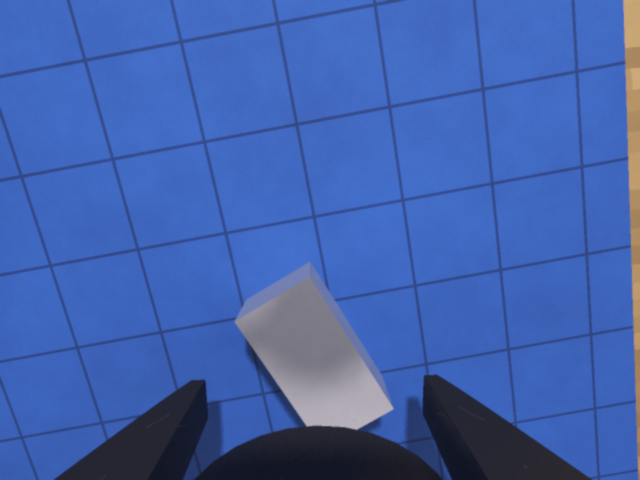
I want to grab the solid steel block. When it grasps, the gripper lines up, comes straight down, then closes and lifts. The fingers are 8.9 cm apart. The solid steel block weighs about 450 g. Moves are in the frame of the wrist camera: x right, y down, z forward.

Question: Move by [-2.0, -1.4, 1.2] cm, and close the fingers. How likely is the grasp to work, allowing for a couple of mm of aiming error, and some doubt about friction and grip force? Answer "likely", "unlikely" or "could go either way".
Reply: could go either way
